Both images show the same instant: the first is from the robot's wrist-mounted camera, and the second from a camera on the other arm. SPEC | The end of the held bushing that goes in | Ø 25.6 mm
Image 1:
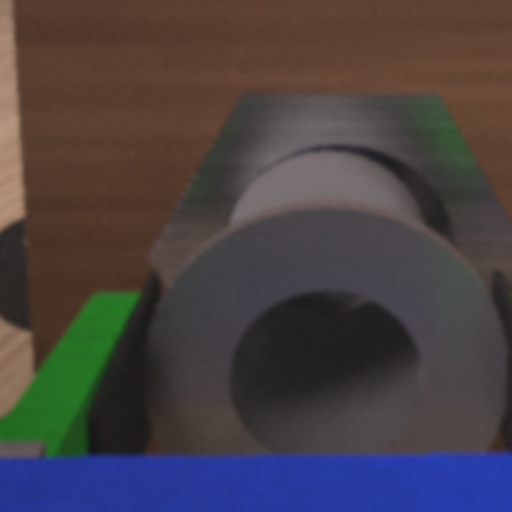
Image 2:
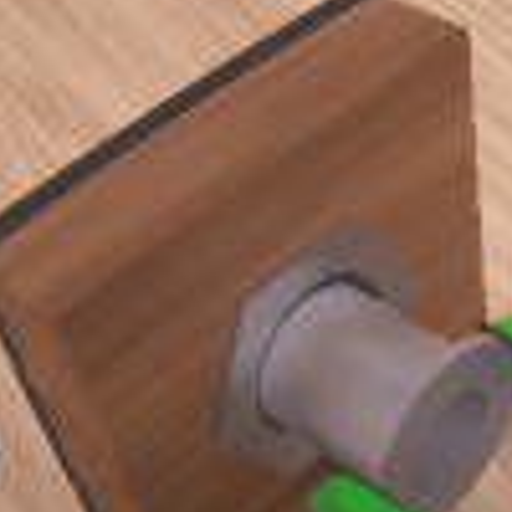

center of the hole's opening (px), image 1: [339, 256]
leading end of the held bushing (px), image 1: [327, 247]
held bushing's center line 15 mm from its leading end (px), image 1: [326, 305]
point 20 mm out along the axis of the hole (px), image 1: [341, 336]
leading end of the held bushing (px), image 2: [315, 354]
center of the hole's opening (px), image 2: [322, 354]
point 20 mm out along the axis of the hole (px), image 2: [411, 409]
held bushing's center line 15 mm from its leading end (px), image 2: [382, 397]
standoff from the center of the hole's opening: 0.04 cm
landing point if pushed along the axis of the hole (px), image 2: [314, 353]
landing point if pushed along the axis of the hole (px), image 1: [327, 246]

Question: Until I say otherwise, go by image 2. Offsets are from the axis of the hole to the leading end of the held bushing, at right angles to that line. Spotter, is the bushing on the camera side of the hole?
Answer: Yes

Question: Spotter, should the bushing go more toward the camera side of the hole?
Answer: No
